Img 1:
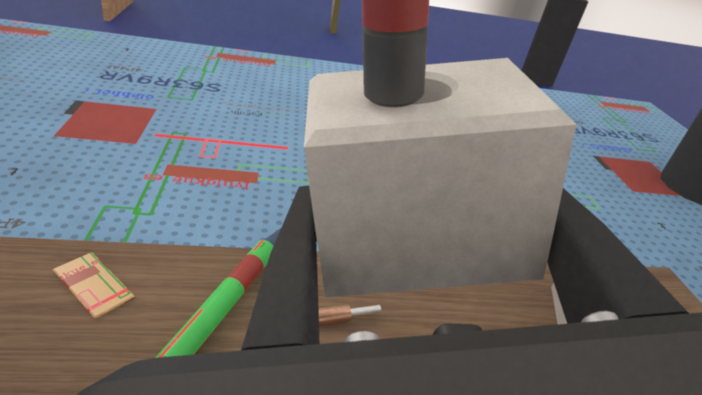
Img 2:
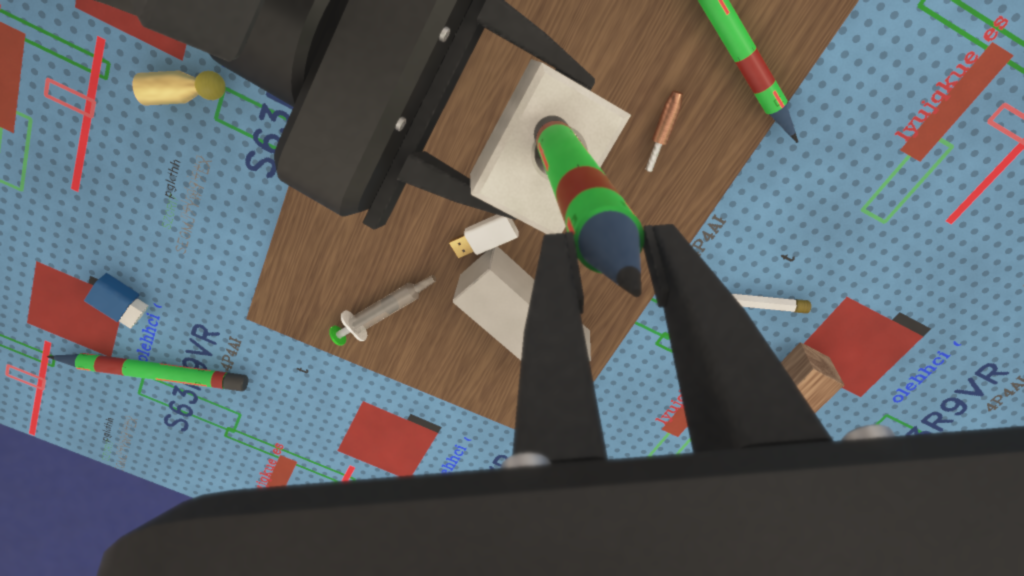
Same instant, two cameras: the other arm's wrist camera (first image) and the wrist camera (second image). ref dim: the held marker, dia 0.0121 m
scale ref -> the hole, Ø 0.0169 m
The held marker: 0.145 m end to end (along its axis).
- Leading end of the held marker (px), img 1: [393, 96]
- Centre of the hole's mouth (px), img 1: [412, 86]
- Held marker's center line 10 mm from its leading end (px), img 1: [394, 47]
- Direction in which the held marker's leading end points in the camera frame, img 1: [0.03, 0.82, 0.58]
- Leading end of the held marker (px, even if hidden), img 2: [551, 133]
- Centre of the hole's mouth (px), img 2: [559, 153]
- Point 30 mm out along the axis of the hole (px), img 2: [572, 169]
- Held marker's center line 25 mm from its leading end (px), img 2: [558, 145]
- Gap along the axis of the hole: 0.4 mm
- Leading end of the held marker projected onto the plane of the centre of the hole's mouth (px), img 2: [551, 133]
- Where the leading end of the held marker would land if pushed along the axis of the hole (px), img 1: [393, 98]
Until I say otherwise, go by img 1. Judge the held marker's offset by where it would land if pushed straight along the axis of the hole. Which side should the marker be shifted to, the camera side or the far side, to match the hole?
The far side, 6.4 mm.
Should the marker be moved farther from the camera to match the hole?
Yes
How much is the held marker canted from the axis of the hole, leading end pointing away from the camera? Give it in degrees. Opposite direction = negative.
1
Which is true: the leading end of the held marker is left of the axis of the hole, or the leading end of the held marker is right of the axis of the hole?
Left
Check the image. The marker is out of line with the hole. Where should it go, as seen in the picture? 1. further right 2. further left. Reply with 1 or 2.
1
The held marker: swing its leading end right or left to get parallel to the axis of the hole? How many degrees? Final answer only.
2° right
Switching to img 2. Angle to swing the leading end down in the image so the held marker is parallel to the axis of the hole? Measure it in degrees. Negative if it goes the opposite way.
1
